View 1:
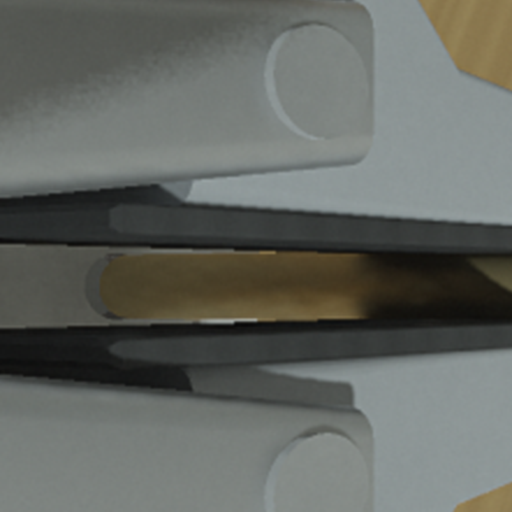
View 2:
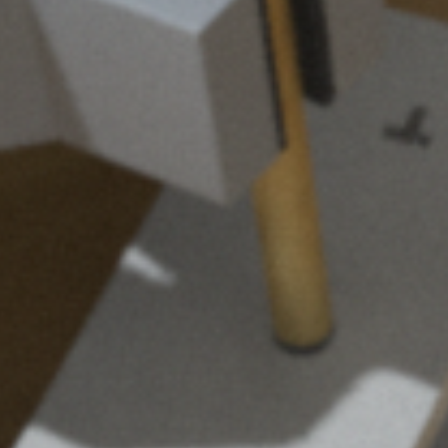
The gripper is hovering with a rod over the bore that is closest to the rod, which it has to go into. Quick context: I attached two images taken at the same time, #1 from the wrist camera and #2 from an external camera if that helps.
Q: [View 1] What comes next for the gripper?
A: It's lined up and straight, so slide it straight in.
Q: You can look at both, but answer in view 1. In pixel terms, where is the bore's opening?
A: [117, 286]
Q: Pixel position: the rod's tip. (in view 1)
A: [130, 286]
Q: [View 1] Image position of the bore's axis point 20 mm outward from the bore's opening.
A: [324, 286]
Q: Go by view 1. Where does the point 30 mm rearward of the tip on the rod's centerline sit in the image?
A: [461, 286]
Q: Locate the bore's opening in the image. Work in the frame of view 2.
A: [303, 332]
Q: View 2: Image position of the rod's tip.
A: [302, 321]
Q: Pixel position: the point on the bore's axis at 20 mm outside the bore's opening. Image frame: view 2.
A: [276, 147]
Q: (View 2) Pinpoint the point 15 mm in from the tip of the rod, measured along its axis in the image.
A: [282, 183]
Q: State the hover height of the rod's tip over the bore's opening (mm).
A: 1 mm
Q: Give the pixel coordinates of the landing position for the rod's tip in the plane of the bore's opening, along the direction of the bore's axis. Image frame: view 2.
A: [304, 332]
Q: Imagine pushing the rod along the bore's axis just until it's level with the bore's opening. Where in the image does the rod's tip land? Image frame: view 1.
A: [119, 286]
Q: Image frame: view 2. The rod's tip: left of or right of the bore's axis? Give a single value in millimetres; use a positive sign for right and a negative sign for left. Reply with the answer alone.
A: 0
